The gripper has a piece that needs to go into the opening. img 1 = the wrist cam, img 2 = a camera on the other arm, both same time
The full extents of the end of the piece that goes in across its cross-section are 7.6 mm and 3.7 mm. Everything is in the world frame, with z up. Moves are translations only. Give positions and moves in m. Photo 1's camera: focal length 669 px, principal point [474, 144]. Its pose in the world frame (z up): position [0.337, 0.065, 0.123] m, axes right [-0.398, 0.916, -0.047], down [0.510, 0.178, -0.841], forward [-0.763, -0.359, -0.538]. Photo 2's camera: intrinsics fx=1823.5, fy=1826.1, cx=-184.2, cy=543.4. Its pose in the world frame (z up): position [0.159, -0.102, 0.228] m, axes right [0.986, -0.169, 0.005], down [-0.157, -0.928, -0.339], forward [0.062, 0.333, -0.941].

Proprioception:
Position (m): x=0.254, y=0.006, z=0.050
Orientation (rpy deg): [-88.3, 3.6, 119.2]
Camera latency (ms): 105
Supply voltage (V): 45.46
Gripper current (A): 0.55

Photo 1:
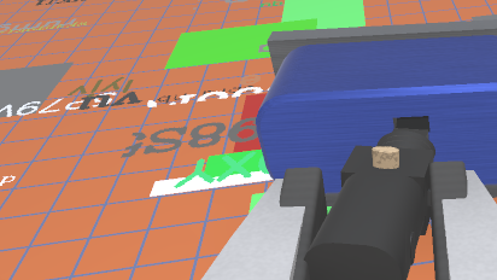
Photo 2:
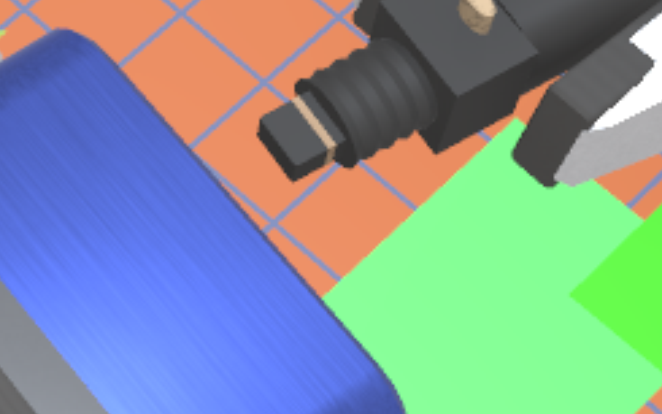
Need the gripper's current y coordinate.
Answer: 0.006
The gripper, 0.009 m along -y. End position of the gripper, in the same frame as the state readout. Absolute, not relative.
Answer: x=0.254, y=-0.003, z=0.050
